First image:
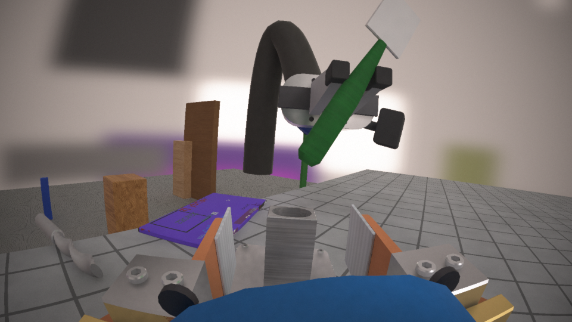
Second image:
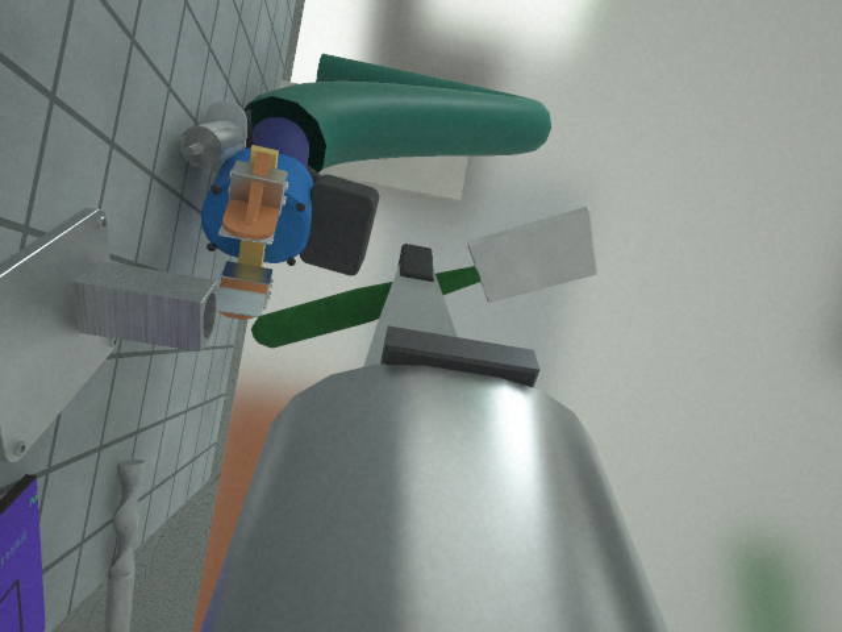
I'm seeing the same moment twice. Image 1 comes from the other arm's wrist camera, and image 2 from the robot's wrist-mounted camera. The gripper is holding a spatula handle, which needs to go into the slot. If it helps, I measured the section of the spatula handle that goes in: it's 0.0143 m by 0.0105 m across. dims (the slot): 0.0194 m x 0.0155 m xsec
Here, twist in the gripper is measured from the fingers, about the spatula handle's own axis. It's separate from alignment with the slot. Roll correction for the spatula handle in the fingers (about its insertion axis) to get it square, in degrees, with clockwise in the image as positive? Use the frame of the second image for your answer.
20.7°

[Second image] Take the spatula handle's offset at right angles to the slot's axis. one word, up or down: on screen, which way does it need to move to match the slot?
up

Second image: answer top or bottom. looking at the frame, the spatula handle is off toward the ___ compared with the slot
bottom

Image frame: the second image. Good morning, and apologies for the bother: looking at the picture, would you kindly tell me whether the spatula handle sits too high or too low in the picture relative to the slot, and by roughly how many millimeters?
Too low, by 4.3 mm

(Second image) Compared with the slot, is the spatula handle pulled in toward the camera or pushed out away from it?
Pulled in

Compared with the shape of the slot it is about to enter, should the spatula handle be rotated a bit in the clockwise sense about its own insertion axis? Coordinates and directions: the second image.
Yes

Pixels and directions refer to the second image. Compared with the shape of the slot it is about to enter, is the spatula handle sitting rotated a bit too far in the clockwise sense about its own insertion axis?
No

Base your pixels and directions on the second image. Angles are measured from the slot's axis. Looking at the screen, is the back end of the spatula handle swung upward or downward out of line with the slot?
upward

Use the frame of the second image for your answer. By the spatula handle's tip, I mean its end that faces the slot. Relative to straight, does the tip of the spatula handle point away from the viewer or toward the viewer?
away

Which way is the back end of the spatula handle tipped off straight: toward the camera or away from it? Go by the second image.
The back end is tipped toward the camera.

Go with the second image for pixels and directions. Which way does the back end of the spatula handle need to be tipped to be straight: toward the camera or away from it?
The back end needs to be tipped away from the camera.
